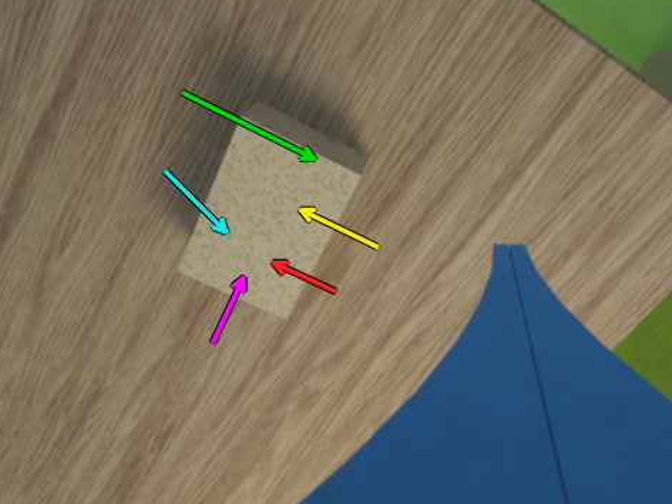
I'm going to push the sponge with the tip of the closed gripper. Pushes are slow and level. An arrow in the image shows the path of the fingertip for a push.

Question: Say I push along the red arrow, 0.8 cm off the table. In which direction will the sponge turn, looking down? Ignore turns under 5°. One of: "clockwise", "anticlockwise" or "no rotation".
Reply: clockwise
